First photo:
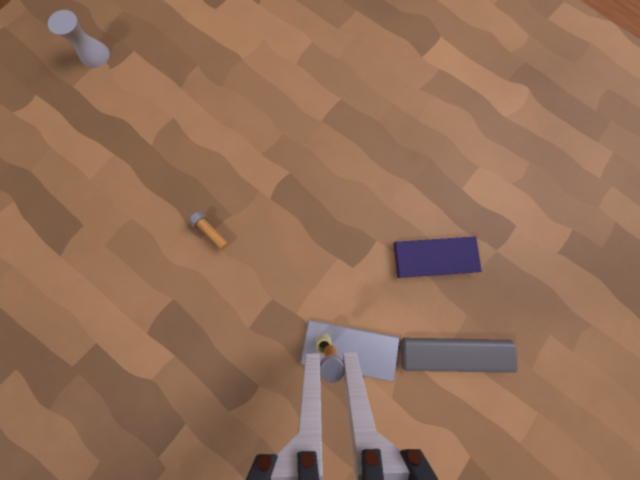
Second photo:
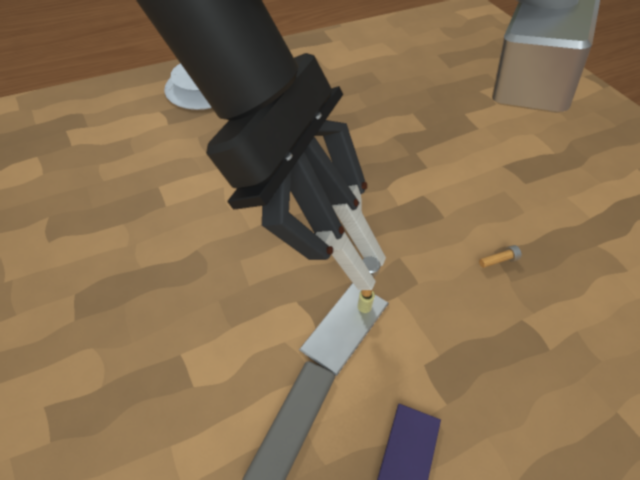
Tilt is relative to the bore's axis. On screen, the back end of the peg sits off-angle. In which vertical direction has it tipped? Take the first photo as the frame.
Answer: Down
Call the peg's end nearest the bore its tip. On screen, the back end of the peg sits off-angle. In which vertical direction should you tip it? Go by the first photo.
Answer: Up
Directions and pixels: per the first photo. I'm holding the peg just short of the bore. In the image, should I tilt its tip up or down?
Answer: Down
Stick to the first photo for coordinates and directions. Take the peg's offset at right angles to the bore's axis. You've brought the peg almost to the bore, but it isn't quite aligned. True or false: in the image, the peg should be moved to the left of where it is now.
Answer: True
